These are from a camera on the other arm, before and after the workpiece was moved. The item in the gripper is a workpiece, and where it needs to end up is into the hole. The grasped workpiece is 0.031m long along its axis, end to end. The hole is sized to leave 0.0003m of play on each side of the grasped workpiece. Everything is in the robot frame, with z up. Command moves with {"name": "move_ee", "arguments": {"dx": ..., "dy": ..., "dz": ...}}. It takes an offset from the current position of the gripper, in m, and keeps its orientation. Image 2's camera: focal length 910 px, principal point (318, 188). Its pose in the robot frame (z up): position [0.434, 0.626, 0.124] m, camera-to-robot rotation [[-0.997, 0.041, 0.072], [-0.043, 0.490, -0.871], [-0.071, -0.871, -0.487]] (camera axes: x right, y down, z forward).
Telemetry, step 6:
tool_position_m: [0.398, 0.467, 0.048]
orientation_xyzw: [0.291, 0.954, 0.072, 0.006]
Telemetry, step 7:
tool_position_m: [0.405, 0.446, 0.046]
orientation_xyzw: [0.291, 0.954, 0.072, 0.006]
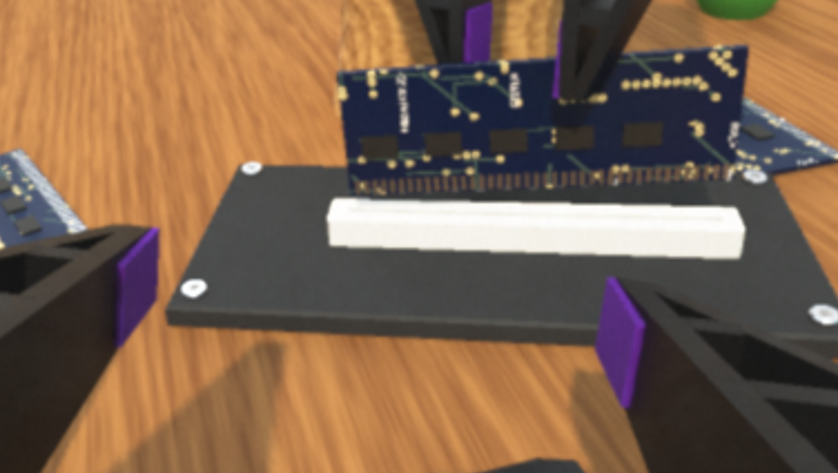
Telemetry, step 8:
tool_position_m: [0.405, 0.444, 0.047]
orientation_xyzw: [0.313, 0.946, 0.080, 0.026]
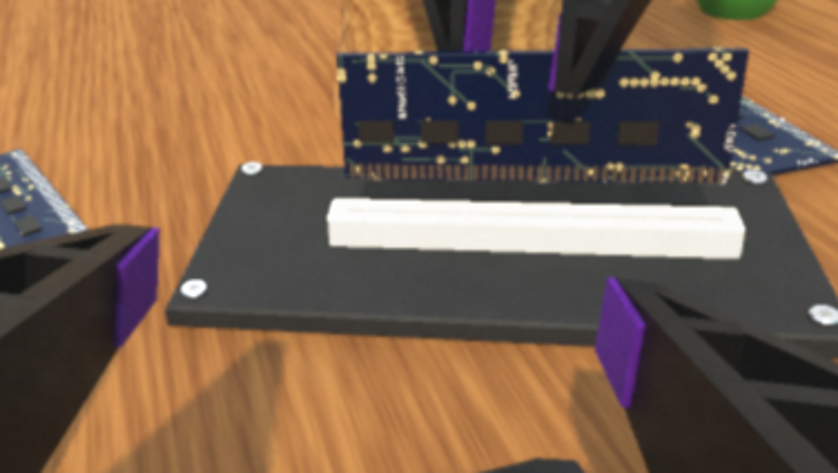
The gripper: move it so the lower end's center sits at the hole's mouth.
{"name": "move_ee", "arguments": {"dx": 0.000, "dy": 0.000, "dz": -0.009}}
